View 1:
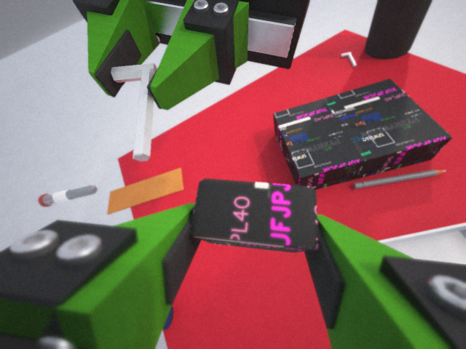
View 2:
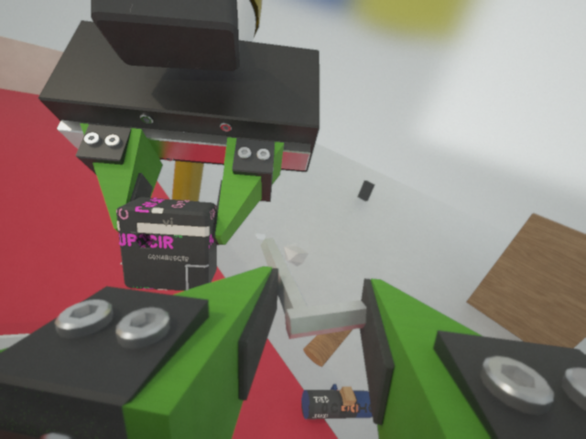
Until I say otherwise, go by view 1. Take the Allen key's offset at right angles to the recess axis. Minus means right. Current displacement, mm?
46.6 mm
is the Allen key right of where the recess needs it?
no
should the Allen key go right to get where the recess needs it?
yes
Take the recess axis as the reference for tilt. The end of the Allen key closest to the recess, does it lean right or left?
It leans right.
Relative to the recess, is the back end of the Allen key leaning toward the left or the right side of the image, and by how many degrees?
Toward the left side, 11 degrees
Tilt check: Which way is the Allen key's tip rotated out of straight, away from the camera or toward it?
The tip is rotated 3° toward the camera.
